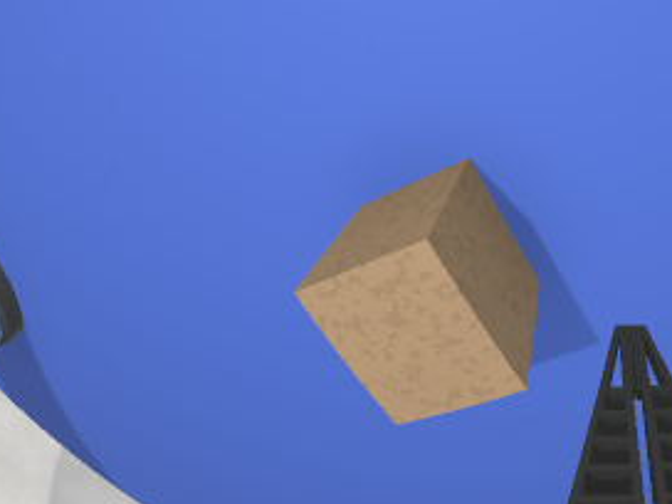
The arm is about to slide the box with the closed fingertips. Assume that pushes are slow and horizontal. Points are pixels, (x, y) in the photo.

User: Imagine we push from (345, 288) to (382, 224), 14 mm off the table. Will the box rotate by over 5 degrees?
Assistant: Yes.

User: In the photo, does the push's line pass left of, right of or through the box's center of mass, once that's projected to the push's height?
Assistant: Left of it

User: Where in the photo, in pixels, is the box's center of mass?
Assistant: (431, 289)

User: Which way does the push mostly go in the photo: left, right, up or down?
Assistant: up
